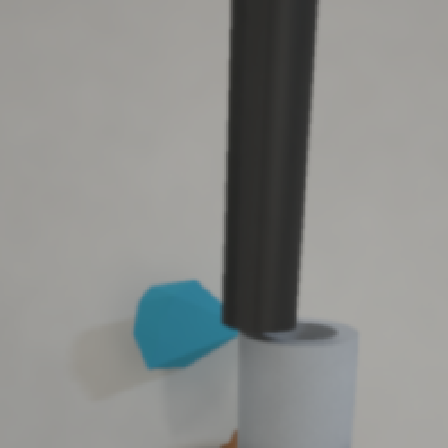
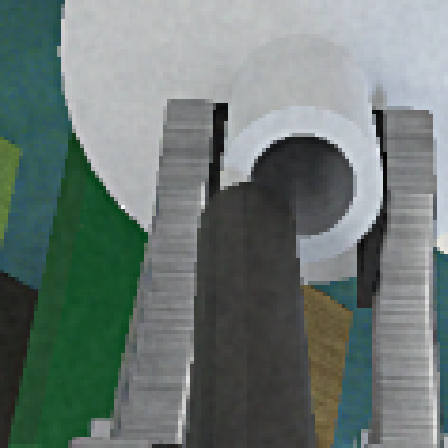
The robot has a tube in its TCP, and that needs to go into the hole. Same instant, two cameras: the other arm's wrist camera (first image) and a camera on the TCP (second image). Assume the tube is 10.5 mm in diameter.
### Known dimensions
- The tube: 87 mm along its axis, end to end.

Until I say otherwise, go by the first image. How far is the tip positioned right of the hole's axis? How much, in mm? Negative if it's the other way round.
-5.7
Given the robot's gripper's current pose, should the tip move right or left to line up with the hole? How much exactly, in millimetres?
Right, 5.7 mm
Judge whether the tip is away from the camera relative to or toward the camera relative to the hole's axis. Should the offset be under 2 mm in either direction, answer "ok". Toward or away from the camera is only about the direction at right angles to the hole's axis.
Toward
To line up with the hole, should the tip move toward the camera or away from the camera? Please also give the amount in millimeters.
Away, 4.4 mm
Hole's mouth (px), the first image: (298, 330)
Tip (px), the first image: (259, 323)
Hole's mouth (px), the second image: (301, 186)
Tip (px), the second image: (247, 228)
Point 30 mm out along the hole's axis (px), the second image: (305, 295)
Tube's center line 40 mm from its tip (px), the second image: (250, 398)
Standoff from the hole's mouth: 1.8 mm
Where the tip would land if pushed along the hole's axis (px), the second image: (247, 222)
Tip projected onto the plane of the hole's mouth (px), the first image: (258, 336)
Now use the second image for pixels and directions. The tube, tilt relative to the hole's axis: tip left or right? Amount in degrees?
Left, 2 degrees
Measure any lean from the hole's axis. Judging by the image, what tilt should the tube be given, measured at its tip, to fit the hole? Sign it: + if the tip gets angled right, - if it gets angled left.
2°
